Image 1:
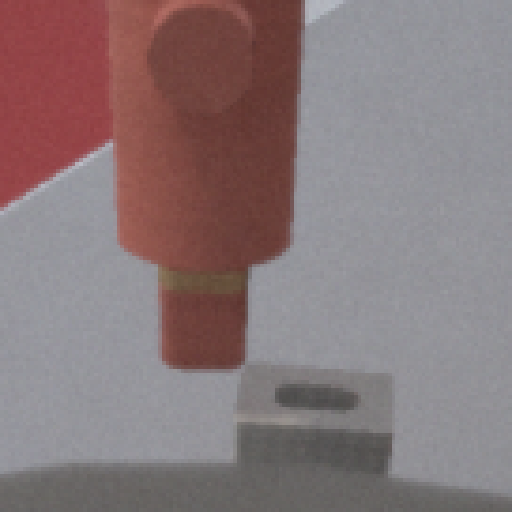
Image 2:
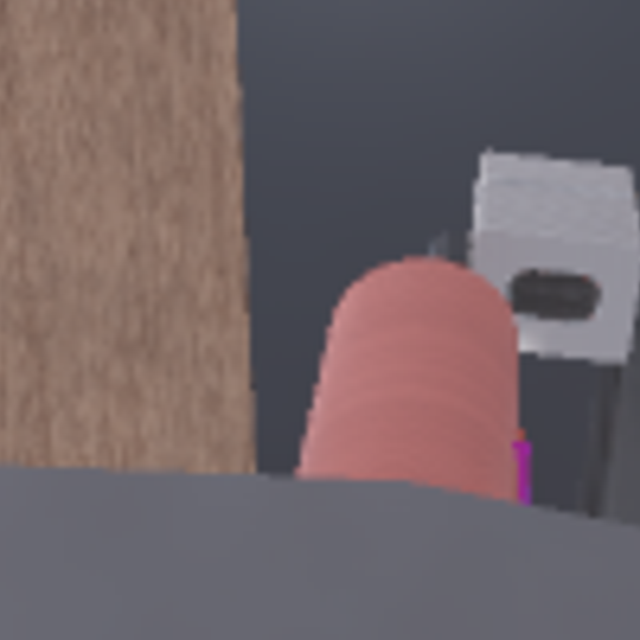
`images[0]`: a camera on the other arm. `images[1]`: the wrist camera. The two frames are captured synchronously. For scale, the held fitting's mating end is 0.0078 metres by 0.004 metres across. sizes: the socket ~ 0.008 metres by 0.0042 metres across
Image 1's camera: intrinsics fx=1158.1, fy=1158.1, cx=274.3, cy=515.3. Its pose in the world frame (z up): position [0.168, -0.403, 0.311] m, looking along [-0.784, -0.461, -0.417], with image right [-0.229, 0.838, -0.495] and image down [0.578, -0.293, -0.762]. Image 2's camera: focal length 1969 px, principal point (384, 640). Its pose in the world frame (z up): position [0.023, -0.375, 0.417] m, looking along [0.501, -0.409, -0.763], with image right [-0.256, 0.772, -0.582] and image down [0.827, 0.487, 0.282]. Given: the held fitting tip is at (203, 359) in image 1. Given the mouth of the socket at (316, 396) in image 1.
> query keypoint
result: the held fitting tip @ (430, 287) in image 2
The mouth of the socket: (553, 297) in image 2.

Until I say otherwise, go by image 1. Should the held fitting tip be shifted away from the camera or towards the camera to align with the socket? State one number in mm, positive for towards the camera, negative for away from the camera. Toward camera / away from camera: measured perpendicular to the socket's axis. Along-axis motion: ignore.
1.2
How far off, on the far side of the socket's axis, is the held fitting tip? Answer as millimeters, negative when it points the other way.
1.2
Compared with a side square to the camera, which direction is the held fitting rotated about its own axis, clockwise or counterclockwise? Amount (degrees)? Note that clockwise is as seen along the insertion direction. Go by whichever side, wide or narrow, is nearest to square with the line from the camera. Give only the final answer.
Clockwise, 1.7 deg
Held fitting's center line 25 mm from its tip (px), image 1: (206, 75)
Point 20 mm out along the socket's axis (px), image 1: (334, 183)
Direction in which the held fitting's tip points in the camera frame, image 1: [-0.05, 0.80, 0.60]
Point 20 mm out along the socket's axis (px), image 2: (558, 391)
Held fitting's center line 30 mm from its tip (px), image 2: (413, 436)
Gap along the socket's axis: 2.5 mm
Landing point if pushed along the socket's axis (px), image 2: (431, 276)
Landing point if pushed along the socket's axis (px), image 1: (202, 384)
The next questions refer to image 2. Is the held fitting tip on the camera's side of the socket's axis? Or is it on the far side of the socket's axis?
Camera's side
